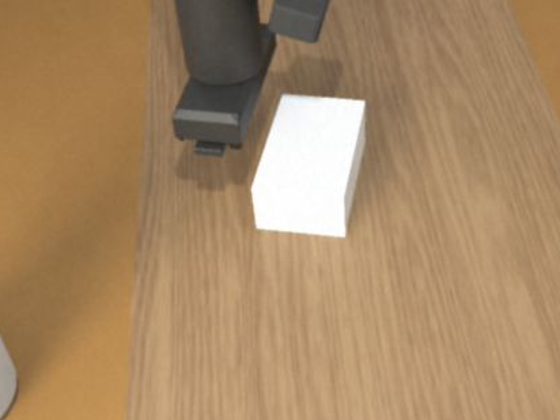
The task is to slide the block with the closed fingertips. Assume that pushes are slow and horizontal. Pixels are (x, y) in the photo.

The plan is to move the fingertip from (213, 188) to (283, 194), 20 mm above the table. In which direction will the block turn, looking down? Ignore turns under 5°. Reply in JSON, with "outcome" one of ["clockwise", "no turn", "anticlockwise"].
{"outcome": "anticlockwise"}
